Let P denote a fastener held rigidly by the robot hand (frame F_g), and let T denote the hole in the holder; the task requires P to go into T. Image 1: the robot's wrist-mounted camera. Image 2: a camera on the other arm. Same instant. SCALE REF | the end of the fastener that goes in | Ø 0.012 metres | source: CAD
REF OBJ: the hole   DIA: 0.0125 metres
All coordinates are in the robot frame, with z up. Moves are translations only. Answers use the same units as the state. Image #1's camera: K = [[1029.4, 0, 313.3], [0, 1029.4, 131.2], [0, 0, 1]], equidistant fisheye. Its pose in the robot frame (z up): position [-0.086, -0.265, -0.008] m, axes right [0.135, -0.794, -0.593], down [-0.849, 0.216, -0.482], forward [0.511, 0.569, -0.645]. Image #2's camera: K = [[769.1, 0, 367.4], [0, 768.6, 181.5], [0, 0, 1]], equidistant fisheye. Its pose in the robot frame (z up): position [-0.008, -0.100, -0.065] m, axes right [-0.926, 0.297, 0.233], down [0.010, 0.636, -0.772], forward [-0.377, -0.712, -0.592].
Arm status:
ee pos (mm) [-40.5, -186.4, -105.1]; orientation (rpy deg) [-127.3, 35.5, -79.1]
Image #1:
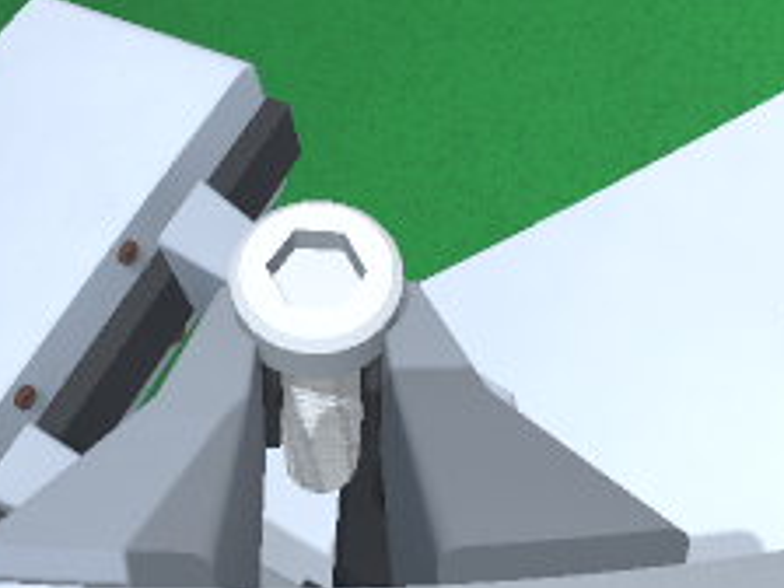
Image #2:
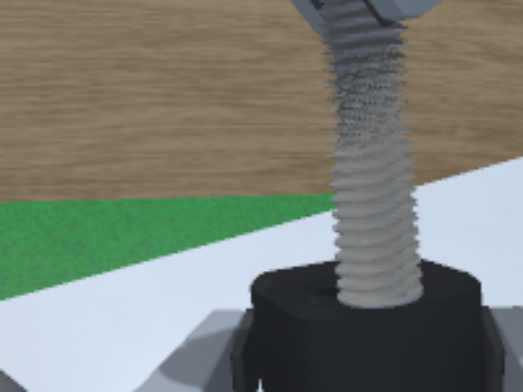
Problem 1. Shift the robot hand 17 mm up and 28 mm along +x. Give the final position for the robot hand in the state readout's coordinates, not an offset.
[-12.5, -186.4, -88.1]
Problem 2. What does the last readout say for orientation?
[-127.3, 35.5, -79.1]
